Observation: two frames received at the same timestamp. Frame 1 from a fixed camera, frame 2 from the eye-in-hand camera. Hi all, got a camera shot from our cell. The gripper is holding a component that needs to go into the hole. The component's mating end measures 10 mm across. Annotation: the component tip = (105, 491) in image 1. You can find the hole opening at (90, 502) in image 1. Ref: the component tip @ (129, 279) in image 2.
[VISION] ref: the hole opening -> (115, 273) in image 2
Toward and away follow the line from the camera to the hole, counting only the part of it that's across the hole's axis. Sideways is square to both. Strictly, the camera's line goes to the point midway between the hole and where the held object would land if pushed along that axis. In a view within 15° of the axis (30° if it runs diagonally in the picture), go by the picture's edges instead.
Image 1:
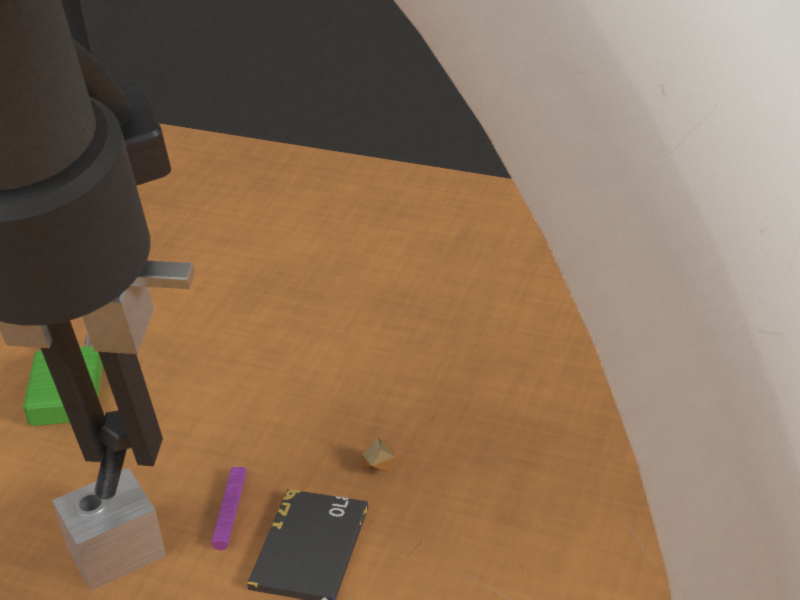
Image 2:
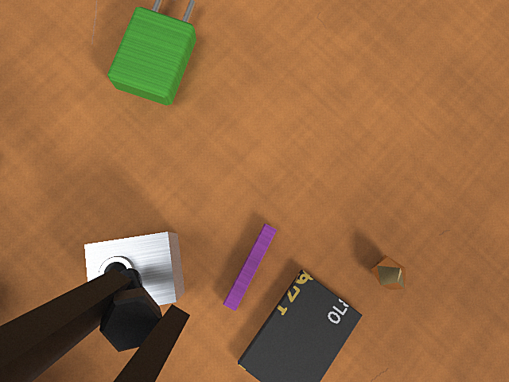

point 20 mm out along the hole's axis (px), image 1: (81, 472)
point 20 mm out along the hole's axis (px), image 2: (99, 278)
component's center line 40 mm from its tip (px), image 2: (131, 314)
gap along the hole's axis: 5.9 mm
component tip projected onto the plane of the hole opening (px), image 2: (132, 277)
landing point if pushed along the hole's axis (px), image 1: (107, 500)
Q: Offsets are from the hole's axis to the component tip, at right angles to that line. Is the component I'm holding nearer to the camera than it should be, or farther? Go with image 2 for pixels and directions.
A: It's nearer than it should be.
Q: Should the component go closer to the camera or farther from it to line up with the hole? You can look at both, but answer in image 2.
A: Farther
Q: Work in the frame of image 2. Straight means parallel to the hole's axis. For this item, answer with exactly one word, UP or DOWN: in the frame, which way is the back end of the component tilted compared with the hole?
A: DOWN
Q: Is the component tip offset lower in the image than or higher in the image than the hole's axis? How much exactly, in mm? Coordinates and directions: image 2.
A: lower, 4.1 mm
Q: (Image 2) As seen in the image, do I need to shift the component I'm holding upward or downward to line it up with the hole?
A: upward
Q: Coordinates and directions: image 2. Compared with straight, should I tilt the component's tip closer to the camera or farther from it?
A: Closer to the camera.
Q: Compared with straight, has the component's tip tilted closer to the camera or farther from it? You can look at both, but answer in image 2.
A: Farther from the camera.
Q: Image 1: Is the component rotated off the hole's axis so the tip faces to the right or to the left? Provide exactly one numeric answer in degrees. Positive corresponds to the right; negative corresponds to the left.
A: -17
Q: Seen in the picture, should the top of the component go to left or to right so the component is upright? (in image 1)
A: left
